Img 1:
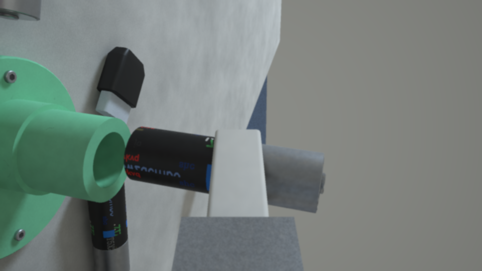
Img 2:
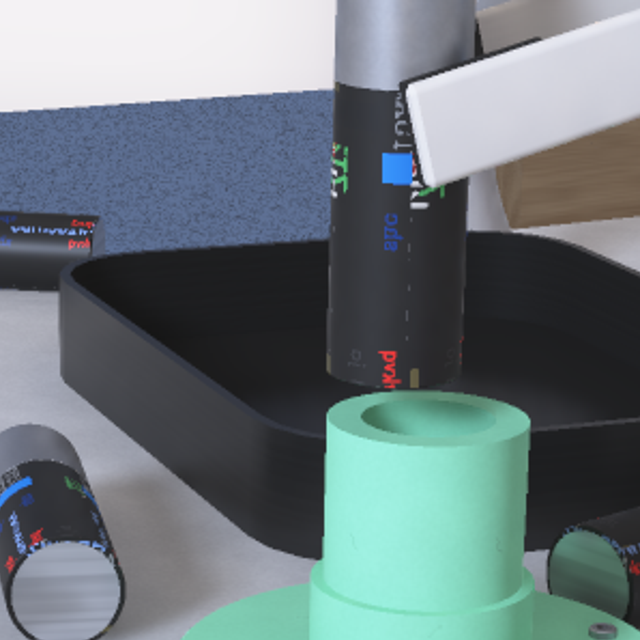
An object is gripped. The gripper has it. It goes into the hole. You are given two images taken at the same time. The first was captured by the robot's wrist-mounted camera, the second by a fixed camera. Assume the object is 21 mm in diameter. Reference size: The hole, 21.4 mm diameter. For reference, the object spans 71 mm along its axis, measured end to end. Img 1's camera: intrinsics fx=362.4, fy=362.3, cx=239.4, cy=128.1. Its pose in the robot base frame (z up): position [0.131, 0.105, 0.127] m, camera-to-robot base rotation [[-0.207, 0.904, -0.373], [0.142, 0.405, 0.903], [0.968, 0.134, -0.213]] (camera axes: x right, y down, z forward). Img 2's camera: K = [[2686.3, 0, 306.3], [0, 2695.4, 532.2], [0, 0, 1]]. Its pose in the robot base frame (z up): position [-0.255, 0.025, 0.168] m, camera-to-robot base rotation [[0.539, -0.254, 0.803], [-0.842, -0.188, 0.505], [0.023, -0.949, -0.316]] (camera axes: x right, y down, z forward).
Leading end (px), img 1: (137, 153)
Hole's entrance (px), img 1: (110, 159)
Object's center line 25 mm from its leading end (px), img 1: (198, 163)
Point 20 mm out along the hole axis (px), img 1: (159, 168)
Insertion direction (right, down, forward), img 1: [-0.97, -0.13, 0.21]
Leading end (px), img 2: (393, 372)
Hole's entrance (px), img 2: (428, 417)
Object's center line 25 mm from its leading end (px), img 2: (398, 214)
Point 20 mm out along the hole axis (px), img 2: (433, 294)
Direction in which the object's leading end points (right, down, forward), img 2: [-0.02, 0.95, 0.32]
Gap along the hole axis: 8.0 mm
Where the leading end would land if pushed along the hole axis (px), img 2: (391, 421)
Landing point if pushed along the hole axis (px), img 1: (119, 150)
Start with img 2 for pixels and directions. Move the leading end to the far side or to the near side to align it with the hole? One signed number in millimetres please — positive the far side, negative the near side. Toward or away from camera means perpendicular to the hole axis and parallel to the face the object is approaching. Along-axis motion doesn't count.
2.9
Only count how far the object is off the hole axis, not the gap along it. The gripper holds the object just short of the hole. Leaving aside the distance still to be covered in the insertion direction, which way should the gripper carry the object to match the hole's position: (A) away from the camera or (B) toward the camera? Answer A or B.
A
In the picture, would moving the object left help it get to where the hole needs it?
No
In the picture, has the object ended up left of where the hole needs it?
Yes
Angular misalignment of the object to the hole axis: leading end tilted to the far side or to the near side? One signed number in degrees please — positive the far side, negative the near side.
0.0
